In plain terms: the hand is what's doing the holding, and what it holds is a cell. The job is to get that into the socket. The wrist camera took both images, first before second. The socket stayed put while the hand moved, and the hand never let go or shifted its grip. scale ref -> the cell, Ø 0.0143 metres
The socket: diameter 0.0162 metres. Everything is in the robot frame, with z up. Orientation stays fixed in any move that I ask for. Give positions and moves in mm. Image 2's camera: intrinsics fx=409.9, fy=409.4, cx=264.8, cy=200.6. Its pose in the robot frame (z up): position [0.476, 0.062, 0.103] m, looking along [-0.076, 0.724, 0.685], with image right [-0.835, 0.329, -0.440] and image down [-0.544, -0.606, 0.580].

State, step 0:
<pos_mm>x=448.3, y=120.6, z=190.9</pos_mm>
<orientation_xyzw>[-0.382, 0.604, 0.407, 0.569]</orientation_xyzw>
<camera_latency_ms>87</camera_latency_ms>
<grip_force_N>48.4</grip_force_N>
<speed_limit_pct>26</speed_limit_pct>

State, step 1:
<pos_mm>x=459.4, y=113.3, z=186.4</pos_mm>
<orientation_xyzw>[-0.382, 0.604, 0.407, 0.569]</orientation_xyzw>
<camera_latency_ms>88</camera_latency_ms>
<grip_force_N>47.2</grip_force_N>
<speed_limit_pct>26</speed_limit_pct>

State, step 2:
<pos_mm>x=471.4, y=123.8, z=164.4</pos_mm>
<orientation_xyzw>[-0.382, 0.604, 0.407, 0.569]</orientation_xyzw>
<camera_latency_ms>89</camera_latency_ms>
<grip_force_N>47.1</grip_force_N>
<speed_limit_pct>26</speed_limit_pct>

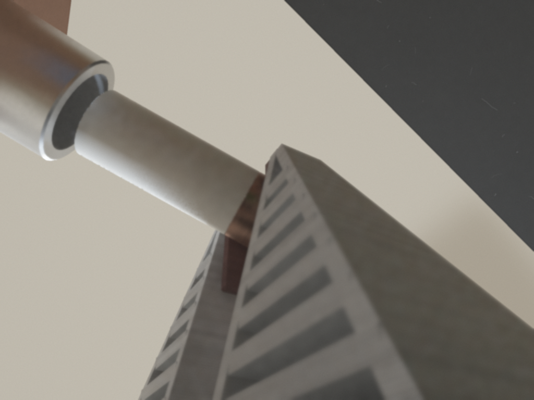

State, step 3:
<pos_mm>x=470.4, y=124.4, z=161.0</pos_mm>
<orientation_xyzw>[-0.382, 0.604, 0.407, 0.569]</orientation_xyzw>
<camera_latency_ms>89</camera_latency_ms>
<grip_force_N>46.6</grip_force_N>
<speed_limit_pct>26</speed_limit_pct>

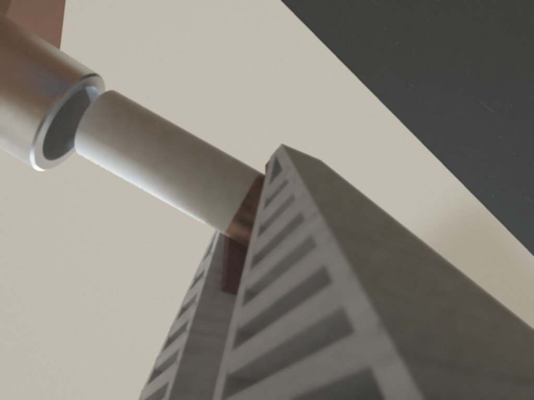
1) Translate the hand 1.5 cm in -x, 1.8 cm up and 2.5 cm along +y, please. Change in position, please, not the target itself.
x=-15.0, y=25.0, z=18.0
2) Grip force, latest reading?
46.6 N
